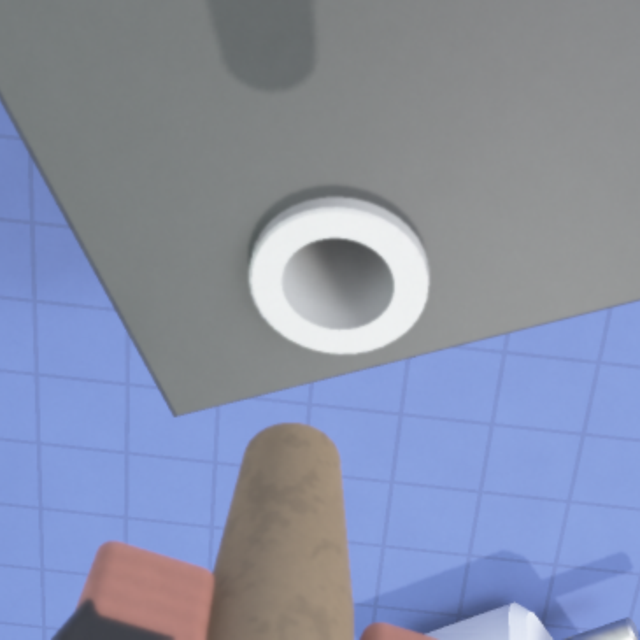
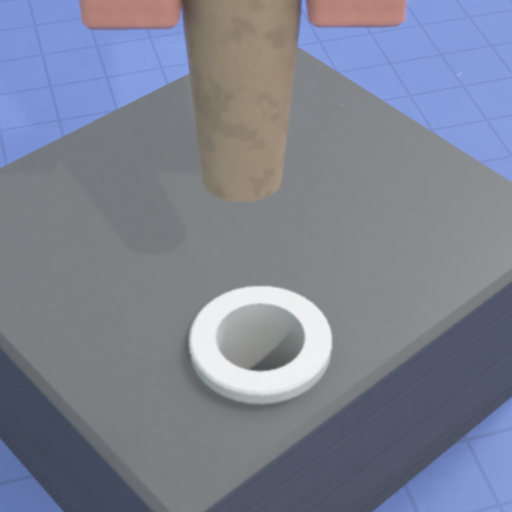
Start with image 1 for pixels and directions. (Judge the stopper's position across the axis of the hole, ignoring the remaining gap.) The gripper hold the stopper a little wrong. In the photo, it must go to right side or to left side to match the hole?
Right side
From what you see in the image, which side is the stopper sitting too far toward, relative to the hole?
The left
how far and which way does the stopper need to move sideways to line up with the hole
2 mm right
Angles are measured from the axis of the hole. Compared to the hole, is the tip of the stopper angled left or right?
Left.
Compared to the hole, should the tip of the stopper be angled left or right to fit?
Right.
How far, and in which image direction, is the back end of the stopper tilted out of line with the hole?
2° to the right
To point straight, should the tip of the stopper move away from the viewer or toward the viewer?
toward
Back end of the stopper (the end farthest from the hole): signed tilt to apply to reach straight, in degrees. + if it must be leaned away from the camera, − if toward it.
6°
